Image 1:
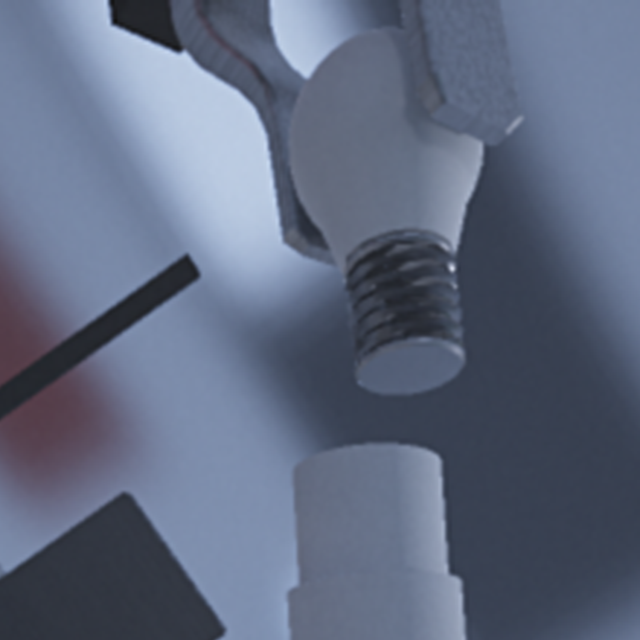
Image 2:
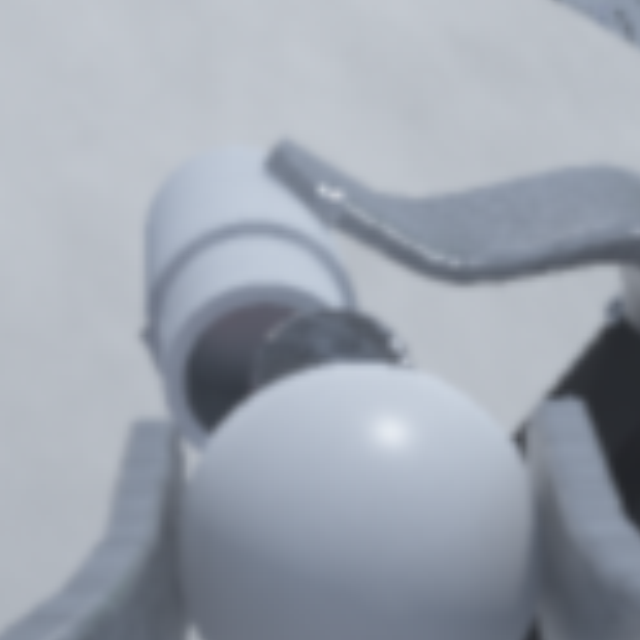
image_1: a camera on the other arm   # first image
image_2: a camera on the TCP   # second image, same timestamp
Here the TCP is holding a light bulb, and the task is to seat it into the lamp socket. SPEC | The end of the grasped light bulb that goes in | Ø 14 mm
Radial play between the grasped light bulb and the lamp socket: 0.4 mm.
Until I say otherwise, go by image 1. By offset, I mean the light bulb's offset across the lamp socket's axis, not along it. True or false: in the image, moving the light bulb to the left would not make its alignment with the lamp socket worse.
True
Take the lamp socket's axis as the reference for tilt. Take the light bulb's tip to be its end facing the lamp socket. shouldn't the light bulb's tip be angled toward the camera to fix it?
no
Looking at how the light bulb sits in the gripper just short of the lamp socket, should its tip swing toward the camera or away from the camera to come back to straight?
Its tip should swing 2° away from the camera.
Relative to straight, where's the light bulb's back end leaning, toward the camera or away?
It's leaning away from the camera.
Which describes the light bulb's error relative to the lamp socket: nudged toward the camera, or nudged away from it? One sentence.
It's nudged toward the camera.
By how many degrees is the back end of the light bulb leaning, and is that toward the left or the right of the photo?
2°, toward the left.
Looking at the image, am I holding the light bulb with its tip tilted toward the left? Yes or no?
No
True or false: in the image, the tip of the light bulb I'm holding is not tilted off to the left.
True
